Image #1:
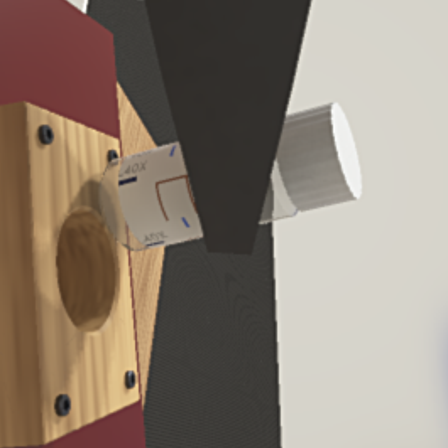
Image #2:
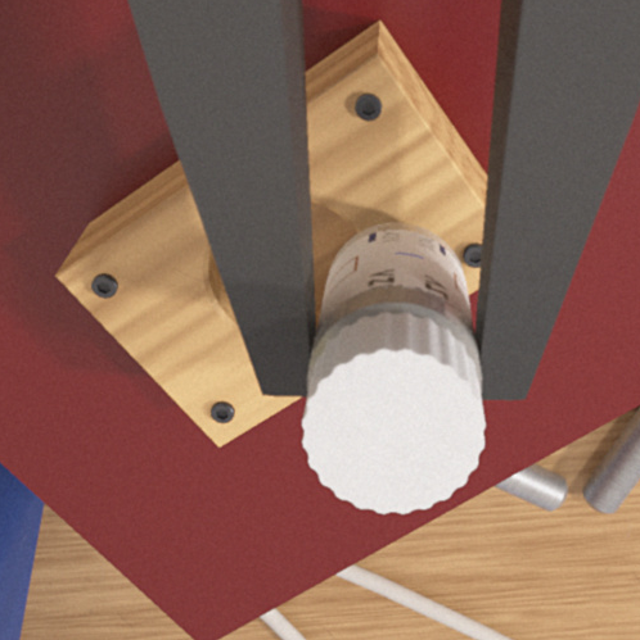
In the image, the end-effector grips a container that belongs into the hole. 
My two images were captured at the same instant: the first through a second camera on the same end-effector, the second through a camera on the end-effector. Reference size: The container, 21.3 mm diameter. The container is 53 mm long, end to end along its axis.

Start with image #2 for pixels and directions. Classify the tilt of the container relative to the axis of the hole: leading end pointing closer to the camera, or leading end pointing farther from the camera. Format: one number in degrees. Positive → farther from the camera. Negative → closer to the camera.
8
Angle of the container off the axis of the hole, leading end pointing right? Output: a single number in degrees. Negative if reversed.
1
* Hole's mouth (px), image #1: [91, 270]
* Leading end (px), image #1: [121, 206]
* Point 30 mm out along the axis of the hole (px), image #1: [228, 252]
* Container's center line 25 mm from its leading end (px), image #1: [221, 181]
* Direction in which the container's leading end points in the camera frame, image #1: [-0.93, 0.23, 0.29]
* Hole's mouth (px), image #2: [290, 276]
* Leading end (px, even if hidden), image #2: [396, 285]
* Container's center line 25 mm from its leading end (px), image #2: [395, 343]
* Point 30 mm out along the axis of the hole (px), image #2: [269, 371]
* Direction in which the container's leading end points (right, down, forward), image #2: [-0.05, -0.37, 0.93]
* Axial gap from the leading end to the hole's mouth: 3.4 mm
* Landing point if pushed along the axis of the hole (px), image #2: [396, 276]
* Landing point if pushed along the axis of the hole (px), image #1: [107, 208]
